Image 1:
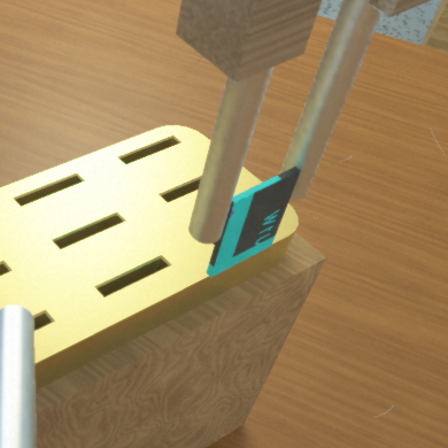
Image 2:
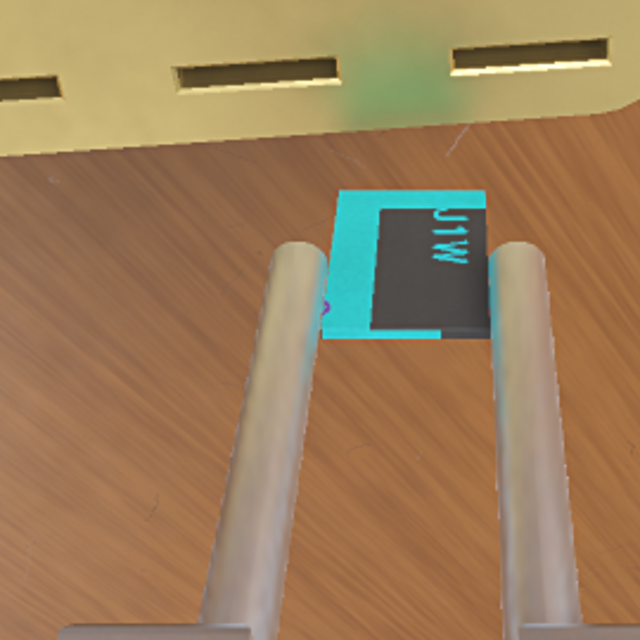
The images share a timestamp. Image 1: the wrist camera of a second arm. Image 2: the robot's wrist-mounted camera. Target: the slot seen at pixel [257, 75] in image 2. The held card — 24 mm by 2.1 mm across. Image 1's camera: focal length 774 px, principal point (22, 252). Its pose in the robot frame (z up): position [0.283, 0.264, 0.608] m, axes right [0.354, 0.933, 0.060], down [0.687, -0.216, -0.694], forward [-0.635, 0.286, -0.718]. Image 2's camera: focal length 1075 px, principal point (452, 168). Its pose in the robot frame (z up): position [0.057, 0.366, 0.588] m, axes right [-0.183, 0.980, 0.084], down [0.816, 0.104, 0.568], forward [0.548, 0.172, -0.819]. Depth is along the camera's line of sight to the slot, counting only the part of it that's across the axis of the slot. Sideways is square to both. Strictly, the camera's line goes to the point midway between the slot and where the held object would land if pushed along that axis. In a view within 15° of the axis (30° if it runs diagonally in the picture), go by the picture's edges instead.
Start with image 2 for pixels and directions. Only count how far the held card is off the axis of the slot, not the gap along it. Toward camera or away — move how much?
15.6 mm toward the camera.

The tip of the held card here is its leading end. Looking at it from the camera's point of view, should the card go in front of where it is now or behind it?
front

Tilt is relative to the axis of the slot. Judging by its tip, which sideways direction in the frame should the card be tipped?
Left

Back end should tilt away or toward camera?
toward

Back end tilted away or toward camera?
away

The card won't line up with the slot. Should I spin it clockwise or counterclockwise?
Spin it 1.7° counterclockwise.

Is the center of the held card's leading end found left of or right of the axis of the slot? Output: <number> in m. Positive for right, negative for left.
0.0255

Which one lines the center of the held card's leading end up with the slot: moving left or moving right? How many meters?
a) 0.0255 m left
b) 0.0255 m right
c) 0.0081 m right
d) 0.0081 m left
a

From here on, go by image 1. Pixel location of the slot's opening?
(133, 275)

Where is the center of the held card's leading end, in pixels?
(239, 259)

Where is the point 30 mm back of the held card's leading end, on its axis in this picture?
(263, 189)

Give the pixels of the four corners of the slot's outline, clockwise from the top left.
(96, 287), (161, 256), (169, 264), (104, 295)

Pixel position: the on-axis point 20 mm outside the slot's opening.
(144, 229)

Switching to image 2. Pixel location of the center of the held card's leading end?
(412, 194)

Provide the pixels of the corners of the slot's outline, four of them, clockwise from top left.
(175, 70), (335, 59), (337, 80), (180, 91)

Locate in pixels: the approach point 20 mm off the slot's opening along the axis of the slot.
(248, 142)

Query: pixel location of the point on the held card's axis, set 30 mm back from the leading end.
(406, 324)

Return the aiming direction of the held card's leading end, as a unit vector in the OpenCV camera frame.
[0.00, -0.60, 0.80]

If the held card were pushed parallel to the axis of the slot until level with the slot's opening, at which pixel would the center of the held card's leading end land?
(409, 156)

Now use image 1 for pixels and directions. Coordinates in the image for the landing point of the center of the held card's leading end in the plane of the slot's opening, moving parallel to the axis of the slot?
(229, 284)
